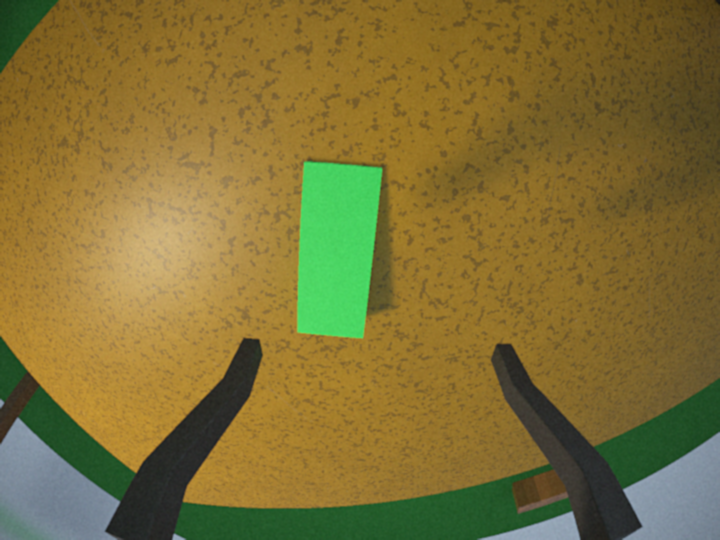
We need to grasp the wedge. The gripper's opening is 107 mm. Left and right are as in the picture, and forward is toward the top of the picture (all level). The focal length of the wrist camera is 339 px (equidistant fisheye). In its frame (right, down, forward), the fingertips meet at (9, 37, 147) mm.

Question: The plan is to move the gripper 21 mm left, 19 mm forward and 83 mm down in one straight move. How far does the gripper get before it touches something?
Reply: All the way

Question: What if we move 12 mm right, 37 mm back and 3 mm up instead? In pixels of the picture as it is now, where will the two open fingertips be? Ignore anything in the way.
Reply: (295, 404) and (496, 404)

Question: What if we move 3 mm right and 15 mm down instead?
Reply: (274, 326) and (490, 330)

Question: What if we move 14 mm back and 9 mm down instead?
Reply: (270, 355) and (481, 359)
